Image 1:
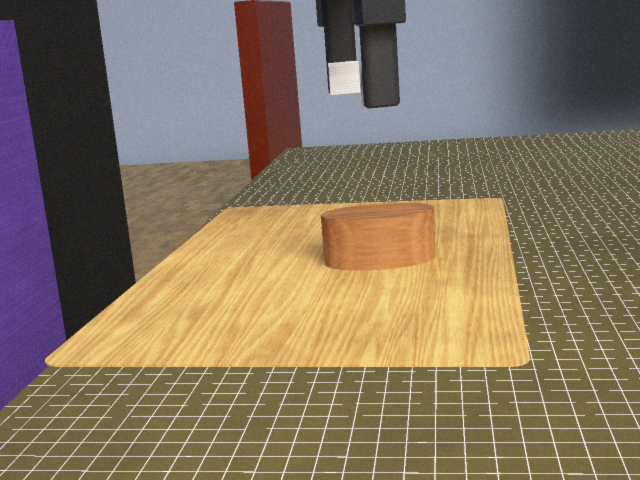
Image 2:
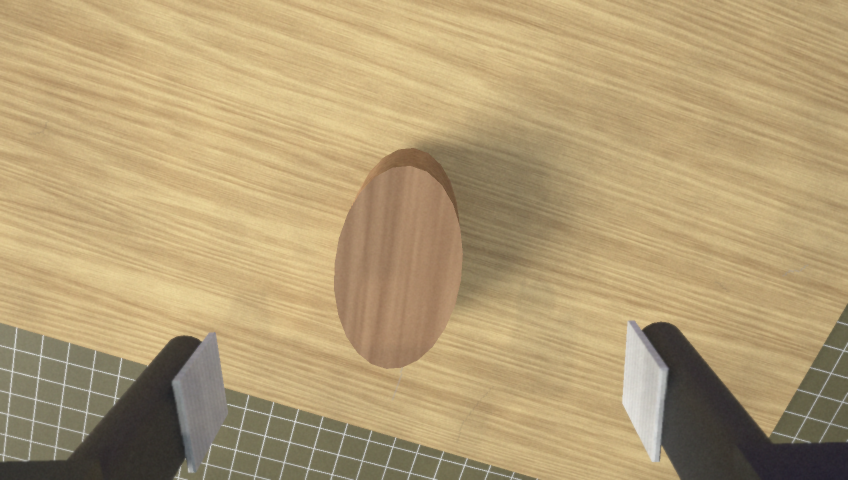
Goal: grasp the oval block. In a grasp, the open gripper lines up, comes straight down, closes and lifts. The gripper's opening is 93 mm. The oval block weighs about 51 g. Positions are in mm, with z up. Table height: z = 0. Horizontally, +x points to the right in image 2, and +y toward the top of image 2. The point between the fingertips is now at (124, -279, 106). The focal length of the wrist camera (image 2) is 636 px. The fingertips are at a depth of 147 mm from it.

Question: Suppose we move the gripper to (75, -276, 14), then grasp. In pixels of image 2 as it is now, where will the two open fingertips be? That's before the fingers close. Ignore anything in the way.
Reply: (170, 238) and (420, 229)

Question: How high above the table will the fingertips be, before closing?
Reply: 14 mm

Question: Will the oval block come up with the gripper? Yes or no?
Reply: No

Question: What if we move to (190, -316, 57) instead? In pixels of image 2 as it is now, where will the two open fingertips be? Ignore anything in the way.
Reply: (485, 398) and (777, 390)

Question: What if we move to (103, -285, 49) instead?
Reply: (218, 300) and (507, 291)

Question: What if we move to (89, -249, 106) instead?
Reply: (50, 250) and (475, 236)

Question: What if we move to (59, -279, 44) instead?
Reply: (86, 275) and (369, 266)
